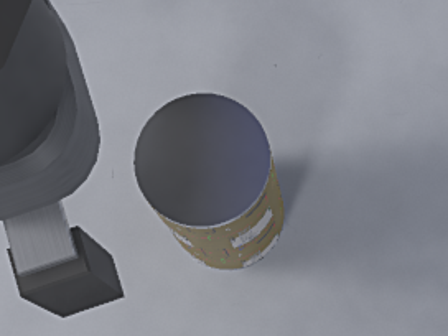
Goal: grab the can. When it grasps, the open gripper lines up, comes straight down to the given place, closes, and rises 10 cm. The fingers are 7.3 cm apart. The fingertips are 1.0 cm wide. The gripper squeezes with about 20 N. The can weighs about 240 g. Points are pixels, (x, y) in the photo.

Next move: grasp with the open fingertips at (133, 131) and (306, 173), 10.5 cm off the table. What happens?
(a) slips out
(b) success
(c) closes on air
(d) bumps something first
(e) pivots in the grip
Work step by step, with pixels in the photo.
Way in: clear.
The fingers overlap it by 2.9 cm from their tips.
Width at the pads: 5.1 cm
Once gripped, the pads press on it about 10° from head-on.
Weight: about 240 g
Center of mass: (216, 190), 1.0 cm horizontally from the middle of where it's gripped
The pads can hold that.
Answer: b
